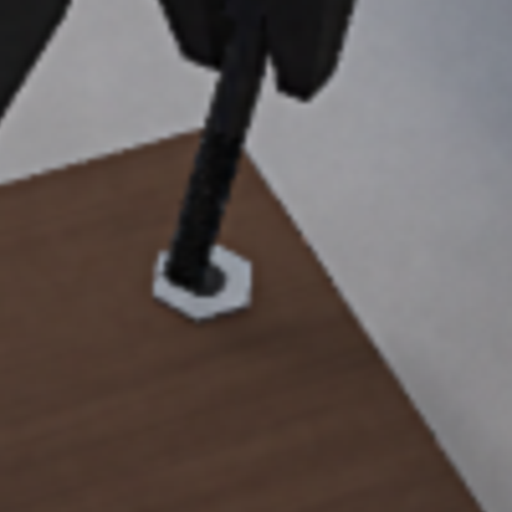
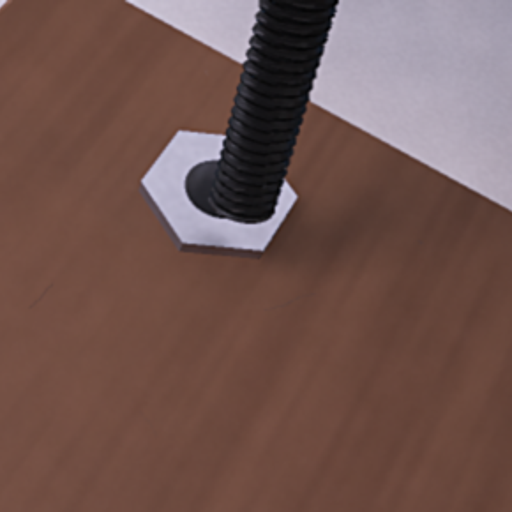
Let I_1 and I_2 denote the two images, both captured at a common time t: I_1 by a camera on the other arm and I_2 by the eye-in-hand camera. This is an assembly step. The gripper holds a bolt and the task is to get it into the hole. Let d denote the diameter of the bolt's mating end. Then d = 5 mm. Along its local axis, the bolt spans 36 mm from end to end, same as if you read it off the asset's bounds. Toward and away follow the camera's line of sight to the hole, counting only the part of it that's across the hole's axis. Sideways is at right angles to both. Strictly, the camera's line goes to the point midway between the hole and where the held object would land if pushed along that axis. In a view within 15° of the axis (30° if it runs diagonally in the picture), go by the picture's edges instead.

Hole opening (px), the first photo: (203, 278)
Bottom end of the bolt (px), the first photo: (182, 279)
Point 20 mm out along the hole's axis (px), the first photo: (211, 152)
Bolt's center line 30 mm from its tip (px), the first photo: (251, 40)
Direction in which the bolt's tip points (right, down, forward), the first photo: [-0.18, 0.85, 0.49]
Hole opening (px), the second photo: (220, 189)
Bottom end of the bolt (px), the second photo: (241, 207)
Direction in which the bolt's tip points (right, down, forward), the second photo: [-0.12, 0.72, 0.68]
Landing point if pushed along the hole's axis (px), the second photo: (226, 239)
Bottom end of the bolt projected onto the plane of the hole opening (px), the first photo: (180, 303)
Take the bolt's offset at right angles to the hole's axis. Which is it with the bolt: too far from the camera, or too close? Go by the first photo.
Too close to the camera, 4.2 mm.
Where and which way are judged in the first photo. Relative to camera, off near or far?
Near
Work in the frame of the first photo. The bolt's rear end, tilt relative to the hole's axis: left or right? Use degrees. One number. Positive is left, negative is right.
-11.3
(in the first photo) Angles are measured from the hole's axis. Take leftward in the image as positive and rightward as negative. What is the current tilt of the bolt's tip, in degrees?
11.3°
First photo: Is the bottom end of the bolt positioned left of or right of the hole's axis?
Left
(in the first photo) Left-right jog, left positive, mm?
-2.4 mm
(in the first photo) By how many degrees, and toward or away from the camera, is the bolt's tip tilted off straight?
18.4 degrees, toward the camera.
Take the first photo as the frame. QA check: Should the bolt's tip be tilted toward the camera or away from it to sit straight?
The tip should be tilted 18.4° away from the camera.
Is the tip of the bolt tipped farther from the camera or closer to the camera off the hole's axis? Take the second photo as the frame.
Closer
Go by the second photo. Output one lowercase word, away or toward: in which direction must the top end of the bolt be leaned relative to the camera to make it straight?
toward
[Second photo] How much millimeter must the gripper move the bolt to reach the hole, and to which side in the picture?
2.0 mm to the left
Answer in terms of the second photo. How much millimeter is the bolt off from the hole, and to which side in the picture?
2.0 mm to the right
